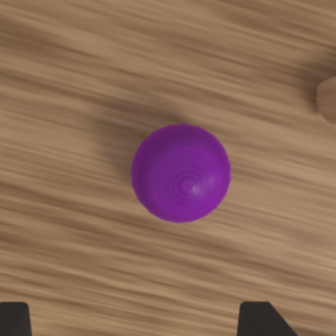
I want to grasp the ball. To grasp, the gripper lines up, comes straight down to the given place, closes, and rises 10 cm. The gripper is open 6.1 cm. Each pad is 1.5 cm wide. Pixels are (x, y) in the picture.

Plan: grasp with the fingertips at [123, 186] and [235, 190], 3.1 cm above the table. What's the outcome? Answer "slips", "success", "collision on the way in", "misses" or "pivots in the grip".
success
